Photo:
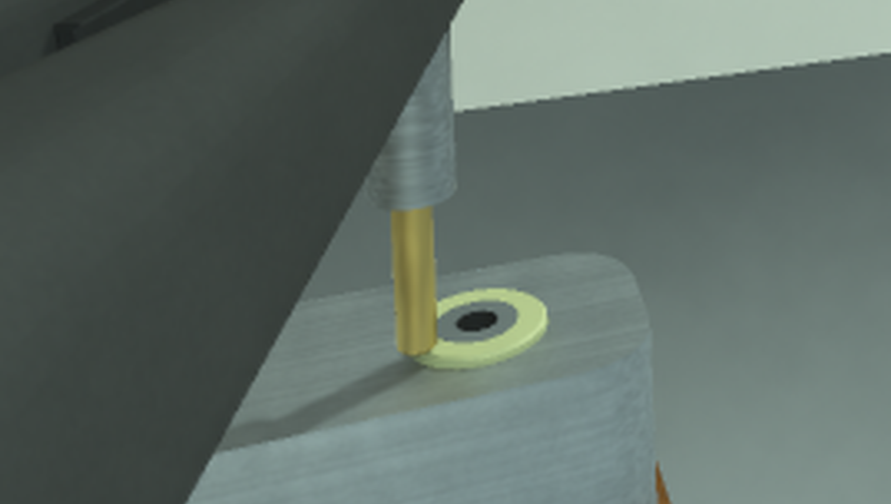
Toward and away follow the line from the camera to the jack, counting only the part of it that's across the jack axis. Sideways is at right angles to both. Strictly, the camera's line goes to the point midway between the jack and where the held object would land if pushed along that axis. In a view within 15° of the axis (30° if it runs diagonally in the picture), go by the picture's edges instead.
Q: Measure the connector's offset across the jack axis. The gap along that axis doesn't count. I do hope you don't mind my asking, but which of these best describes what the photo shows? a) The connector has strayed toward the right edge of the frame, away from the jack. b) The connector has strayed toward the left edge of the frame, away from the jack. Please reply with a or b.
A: b
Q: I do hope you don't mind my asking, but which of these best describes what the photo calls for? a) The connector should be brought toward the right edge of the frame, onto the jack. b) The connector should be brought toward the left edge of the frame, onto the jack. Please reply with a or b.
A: a
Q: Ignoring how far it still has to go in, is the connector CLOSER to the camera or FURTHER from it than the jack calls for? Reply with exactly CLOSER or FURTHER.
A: CLOSER
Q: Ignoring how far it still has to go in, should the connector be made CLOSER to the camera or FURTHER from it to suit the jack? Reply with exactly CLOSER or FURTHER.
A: FURTHER
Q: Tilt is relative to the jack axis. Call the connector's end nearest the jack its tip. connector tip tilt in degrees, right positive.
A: -1.7
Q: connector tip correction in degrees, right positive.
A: 1.7
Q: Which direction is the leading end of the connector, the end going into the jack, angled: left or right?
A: left
